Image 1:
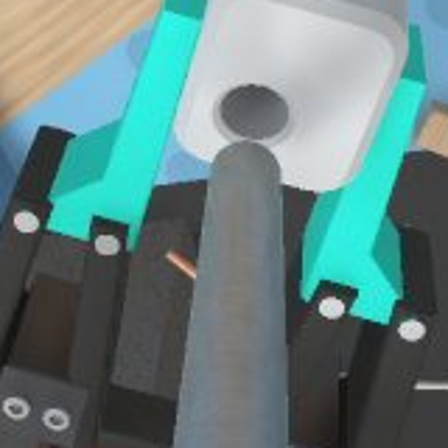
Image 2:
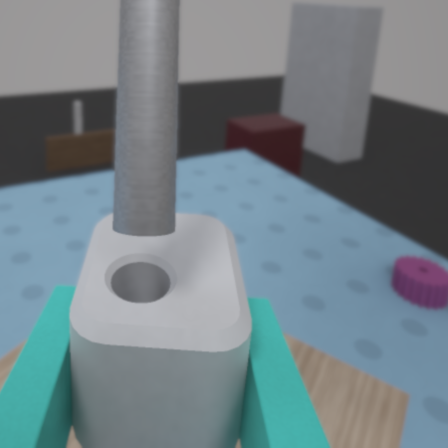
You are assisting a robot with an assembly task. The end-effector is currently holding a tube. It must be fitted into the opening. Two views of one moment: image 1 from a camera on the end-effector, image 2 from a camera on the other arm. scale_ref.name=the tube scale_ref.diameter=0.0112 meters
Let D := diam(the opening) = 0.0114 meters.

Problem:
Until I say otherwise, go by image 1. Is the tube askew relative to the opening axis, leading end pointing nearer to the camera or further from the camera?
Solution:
Further
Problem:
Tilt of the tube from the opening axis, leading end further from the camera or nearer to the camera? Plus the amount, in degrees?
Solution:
22° further
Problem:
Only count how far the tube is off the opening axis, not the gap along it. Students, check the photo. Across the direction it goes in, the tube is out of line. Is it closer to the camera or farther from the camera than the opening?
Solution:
Farther
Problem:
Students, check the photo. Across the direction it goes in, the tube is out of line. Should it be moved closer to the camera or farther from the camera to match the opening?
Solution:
Closer
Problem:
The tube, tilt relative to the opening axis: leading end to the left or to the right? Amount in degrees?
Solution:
2° left
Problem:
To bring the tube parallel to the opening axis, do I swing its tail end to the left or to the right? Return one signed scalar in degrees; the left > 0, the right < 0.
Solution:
2
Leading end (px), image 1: [245, 174]
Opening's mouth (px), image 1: [253, 117]
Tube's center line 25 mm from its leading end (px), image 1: [242, 238]
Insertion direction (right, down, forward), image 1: [0.13, -0.51, 0.85]
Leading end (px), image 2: [143, 229]
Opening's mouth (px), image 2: [140, 276]
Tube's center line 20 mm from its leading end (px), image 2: [146, 116]
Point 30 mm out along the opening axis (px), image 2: [144, 128]
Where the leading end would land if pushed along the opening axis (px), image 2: [142, 284]
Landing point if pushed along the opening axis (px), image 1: [252, 127]
